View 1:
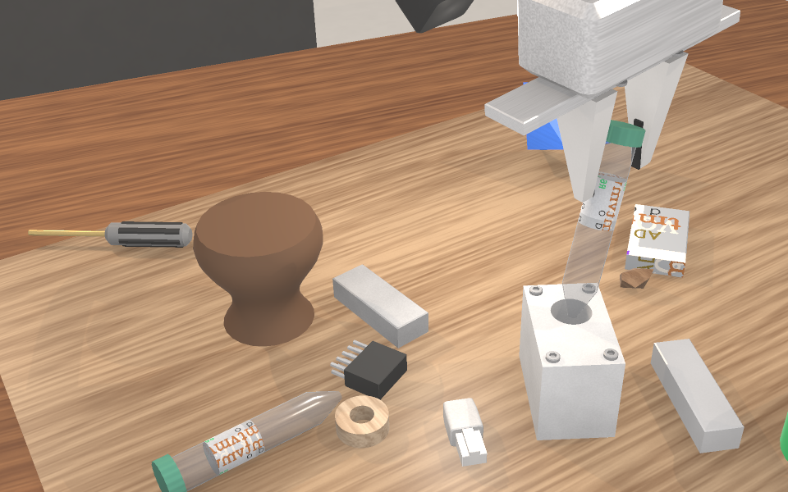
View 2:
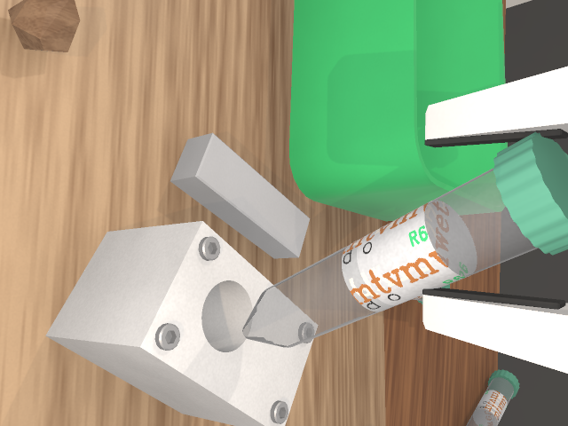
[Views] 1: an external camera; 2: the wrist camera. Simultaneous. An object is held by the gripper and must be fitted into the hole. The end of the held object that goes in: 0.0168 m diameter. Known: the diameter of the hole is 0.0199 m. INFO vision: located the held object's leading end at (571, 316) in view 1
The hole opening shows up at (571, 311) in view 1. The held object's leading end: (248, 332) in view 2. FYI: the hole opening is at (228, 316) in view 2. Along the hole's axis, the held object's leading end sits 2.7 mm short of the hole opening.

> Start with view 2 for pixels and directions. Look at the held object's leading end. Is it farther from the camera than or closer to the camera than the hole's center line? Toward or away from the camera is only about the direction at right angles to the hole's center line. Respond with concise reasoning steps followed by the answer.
View 2: tip at (248, 332), hole at (228, 316)
View 1: tip at (571, 316), hole at (571, 311)
Let g be the gap along the axis, d the offset away from view 2's camera, and s the offset downward in view 2
s ≈ 4.1 mm
In view 2 it looks 6.0 mm out along the axis: 0.7 g + 0.72 d - 0.01 s = 6.0
In view 1 it looks -2.2 mm out along the axis: 0.79 g - 0.48 d - 0.39 s = -2.2
Solving: g = 2.7 mm, d = 5.7 mm
=> farther
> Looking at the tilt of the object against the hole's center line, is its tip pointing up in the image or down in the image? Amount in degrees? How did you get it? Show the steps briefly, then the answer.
Tip at (248, 332)
50 mm back along its center line: (379, 270)
If it were straight, that would be at (407, 343)
The difference has a component of 70.4 px up in the image
At about 4.47 px/mm, that's 70.4 / 4.47 = 15.7 mm
Its rear end leans asin(15.7 / 50) = 18° that way, so its tip points down in the image
=> down, 18°
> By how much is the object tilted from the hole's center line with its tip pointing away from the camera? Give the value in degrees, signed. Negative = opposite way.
9
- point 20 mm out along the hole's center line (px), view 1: (574, 278)
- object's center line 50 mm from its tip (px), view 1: (597, 217)
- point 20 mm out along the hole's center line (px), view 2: (282, 318)
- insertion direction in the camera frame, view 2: [-0.76, 0.08, 0.64]
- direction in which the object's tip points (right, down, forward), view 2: [-0.63, 0.42, 0.65]
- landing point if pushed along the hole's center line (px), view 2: (241, 331)
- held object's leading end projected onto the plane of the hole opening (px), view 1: (571, 320)
